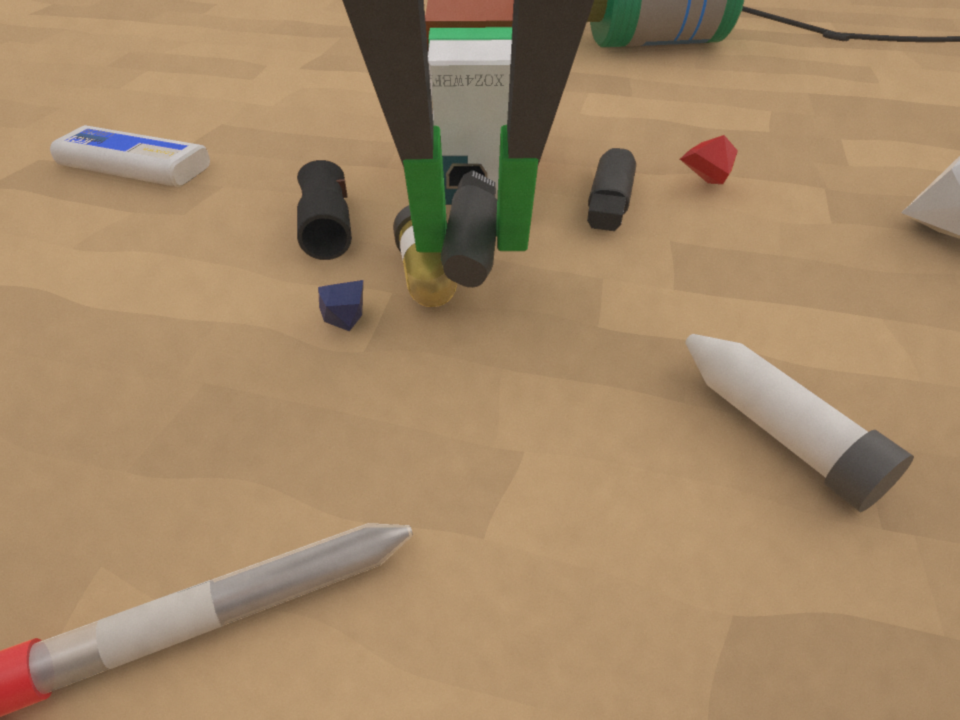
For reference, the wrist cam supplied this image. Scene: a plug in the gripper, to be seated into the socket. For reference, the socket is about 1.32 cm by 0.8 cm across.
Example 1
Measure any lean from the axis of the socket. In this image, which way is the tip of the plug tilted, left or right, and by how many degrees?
Right, 5 degrees

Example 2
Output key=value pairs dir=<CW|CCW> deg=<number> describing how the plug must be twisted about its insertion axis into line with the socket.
dir=CCW deg=27

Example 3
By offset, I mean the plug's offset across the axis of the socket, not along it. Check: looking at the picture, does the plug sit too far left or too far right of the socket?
Too far right
